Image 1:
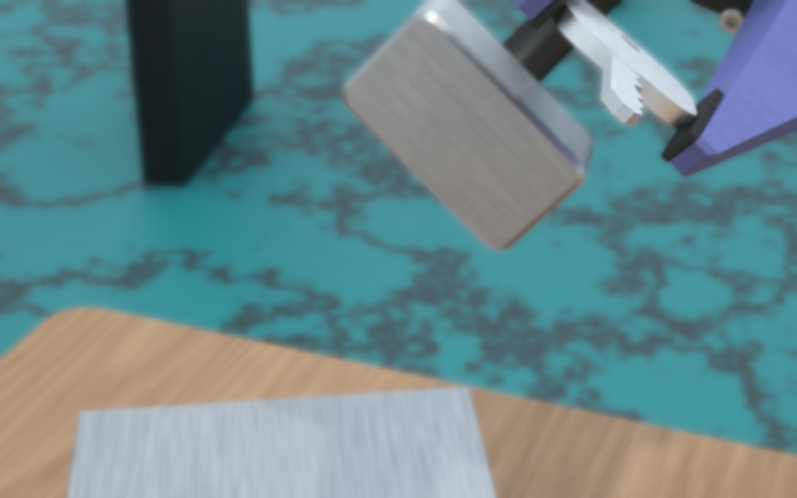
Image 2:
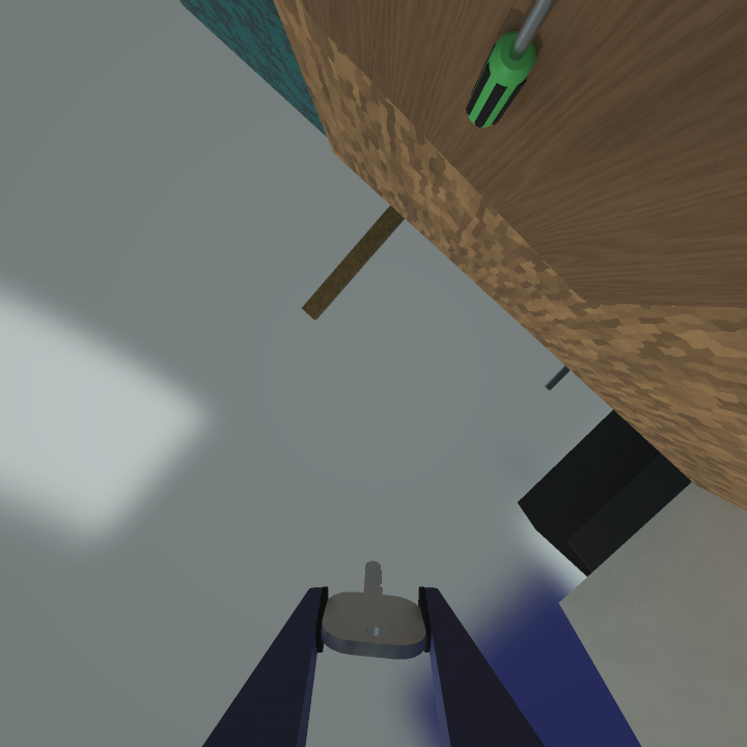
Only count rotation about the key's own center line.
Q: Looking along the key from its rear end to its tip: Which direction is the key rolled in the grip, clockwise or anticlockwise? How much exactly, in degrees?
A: 5° clockwise
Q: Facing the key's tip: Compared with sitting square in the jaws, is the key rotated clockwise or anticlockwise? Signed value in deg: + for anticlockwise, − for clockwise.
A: 5
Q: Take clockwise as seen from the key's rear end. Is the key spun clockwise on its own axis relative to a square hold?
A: yes
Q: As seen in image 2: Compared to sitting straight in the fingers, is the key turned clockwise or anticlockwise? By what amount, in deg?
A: 5° clockwise
